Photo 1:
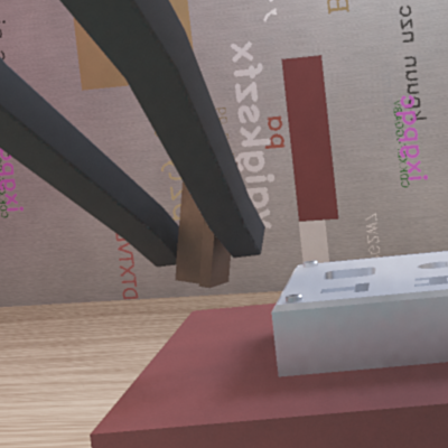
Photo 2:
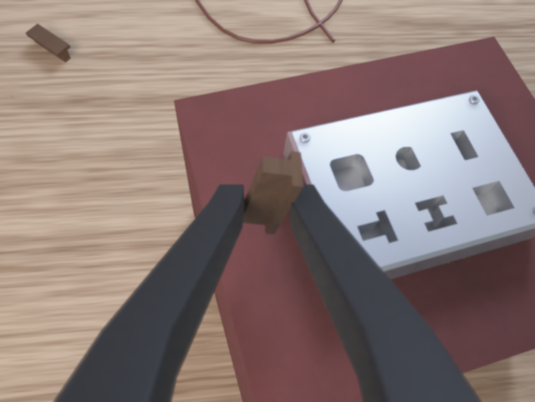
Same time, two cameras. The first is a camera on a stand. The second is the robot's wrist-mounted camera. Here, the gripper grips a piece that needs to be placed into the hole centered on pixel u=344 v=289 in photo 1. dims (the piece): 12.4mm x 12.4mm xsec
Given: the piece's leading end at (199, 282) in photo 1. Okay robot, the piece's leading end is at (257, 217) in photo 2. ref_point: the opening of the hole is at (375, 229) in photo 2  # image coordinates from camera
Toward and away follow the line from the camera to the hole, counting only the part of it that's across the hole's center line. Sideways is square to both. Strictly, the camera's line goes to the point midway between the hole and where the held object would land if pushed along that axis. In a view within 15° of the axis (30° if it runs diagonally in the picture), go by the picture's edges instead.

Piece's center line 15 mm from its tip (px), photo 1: (203, 228)
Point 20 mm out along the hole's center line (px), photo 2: (391, 206)
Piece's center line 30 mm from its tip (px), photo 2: (279, 173)
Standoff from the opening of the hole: 3 mm
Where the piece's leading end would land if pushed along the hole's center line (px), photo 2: (257, 220)
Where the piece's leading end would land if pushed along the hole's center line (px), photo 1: (200, 293)
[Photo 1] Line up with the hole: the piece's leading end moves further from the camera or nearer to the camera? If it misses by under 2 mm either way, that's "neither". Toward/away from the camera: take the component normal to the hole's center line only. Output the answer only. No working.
Nearer
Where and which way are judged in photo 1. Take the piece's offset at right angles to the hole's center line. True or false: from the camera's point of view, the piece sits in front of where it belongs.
False
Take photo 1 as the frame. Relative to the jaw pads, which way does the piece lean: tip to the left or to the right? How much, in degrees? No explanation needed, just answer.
Left, 14°
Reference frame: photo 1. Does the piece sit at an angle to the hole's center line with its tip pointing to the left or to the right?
Left
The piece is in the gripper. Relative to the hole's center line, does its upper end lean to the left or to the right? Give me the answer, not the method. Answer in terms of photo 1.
Right
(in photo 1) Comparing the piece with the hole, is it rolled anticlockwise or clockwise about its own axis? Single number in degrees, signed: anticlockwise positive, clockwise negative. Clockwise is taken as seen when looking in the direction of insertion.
-17
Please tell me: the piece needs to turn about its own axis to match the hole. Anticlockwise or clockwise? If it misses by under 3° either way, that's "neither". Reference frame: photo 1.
Anticlockwise
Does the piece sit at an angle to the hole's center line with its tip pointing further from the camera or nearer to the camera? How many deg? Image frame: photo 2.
Nearer, 7°
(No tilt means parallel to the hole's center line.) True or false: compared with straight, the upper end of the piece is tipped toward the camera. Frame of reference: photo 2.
False
